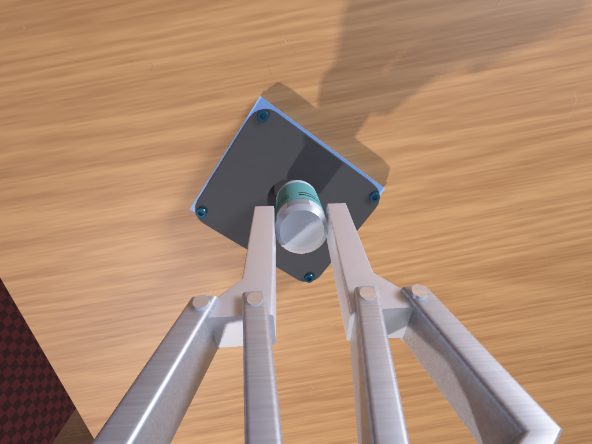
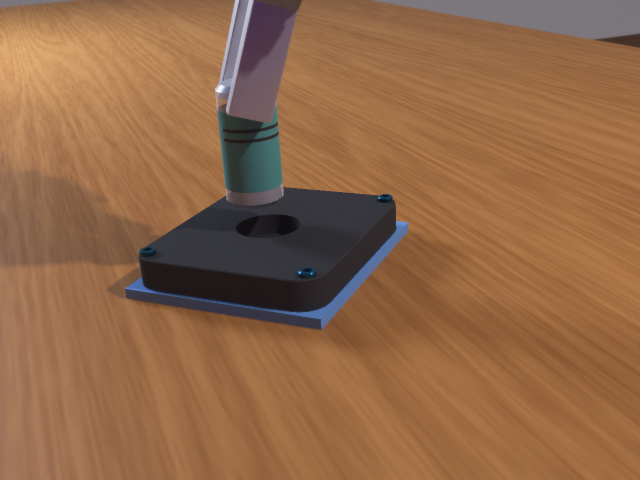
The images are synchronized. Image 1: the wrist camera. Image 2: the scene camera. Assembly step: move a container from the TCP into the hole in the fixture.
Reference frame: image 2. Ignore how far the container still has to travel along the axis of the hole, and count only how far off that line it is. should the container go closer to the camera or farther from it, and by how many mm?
closer to the camera, 3.6 mm
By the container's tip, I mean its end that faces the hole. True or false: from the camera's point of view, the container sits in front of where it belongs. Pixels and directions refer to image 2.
False
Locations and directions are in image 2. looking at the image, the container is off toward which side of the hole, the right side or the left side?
the left side
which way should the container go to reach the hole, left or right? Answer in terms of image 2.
right
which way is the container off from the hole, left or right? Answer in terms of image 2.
left
